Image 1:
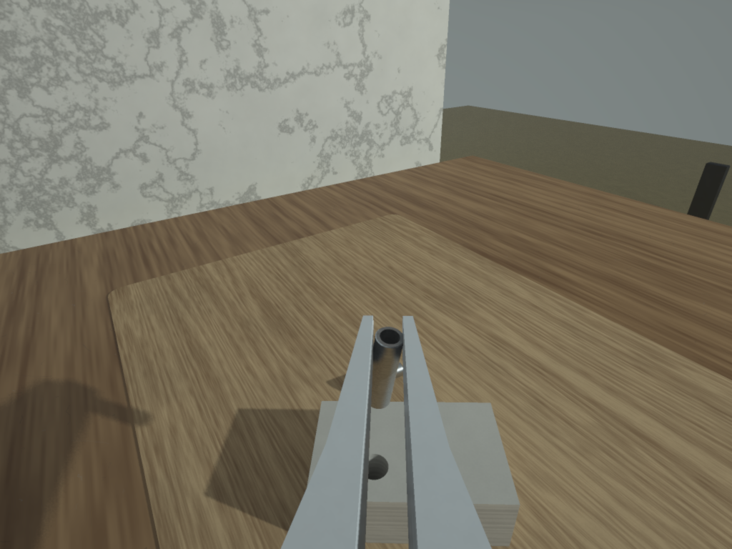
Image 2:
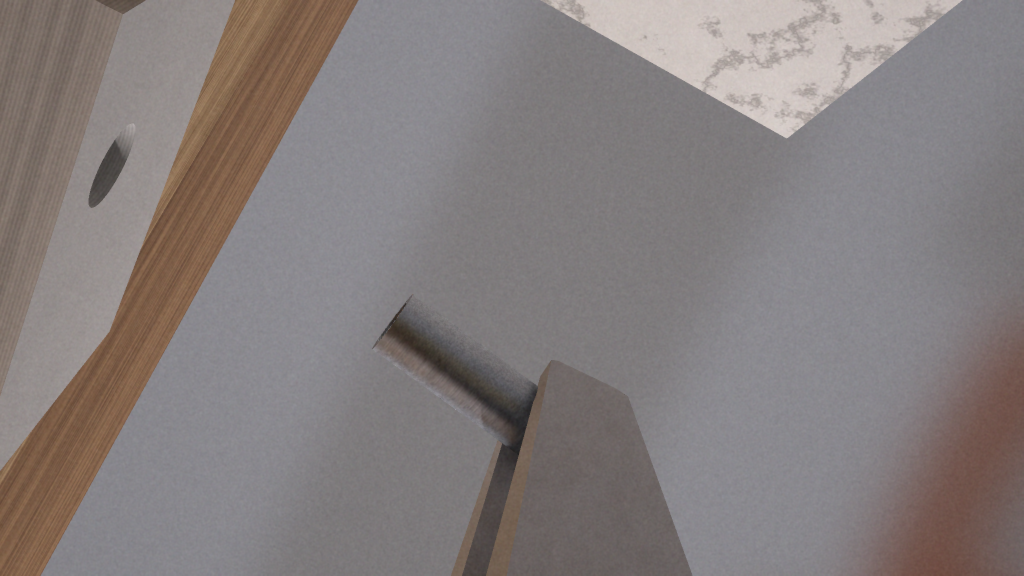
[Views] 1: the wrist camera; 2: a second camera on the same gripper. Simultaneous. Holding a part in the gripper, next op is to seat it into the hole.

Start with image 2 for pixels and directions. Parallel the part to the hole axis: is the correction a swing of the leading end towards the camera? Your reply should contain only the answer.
Yes
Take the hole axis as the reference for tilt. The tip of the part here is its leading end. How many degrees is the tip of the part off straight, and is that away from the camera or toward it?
2.7°, away from the camera
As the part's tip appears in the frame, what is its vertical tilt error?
Tip tilted up
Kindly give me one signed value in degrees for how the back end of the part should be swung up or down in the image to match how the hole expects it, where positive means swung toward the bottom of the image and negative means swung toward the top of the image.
-10.8°
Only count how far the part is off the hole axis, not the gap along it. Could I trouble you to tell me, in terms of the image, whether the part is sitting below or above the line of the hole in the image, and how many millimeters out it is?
Below, 2.6 mm
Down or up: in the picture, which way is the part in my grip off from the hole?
down
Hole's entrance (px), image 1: (373, 466)
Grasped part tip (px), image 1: (377, 397)
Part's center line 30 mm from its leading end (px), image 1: (389, 338)
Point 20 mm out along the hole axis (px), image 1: (373, 432)
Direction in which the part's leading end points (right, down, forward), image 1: [-0.10, 0.78, 0.61]
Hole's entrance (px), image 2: (112, 165)
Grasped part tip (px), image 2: (392, 321)
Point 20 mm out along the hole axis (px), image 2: (261, 237)
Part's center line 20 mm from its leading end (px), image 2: (513, 409)
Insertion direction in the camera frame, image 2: [-0.88, -0.43, -0.19]
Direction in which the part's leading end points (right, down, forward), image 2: [-0.79, -0.60, -0.13]
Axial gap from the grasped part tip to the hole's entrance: 39.8 mm
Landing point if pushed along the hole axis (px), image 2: (102, 184)
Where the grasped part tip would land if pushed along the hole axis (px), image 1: (378, 470)
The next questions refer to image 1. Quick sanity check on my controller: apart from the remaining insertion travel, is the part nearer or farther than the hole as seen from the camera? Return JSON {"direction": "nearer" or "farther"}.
{"direction": "nearer"}
